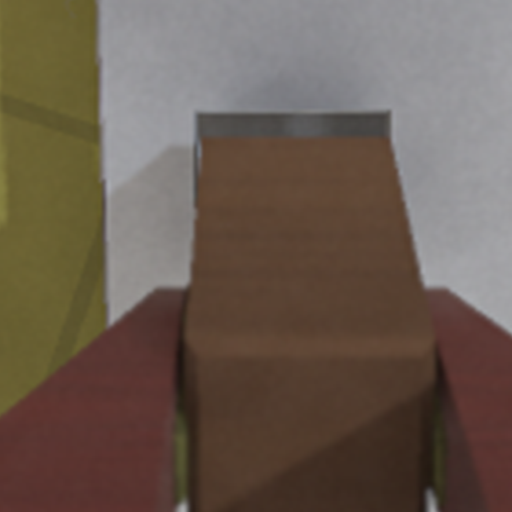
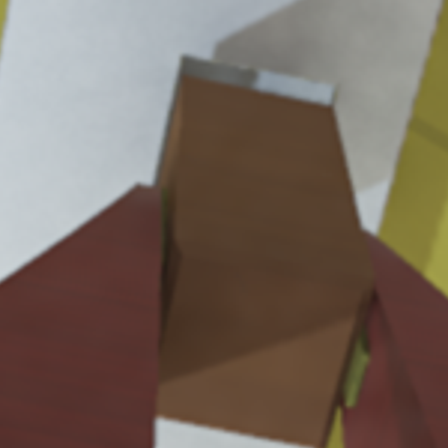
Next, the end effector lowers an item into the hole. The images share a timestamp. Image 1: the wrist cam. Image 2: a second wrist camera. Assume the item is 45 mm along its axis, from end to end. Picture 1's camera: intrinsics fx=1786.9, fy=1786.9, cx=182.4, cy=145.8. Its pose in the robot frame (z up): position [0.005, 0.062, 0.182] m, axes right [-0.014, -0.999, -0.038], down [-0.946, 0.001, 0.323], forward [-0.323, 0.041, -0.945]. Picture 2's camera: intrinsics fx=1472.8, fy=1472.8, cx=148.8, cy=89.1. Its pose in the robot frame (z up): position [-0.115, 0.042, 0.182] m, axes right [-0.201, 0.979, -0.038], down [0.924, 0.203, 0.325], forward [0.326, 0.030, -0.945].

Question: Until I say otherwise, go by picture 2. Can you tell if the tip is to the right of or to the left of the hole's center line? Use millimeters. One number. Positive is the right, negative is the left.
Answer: -0.2
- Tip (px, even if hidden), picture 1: (295, 220)
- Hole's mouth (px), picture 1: (291, 203)
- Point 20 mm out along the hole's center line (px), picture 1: (296, 286)
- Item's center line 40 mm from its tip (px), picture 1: (307, 422)
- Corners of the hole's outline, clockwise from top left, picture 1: (196, 113), (388, 113), (384, 289), (198, 289)
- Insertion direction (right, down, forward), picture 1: [0.04, -0.32, 0.95]
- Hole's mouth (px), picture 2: (242, 143)
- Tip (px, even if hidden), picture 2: (241, 157)
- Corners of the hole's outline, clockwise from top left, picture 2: (182, 55), (336, 87), (299, 227), (151, 197)
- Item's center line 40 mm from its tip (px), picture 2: (250, 325)
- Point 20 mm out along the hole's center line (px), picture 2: (246, 212)
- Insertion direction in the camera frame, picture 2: [0.04, -0.32, 0.95]
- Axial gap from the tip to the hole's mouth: 4.6 mm
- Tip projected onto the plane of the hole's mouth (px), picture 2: (240, 142)
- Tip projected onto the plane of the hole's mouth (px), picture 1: (294, 203)
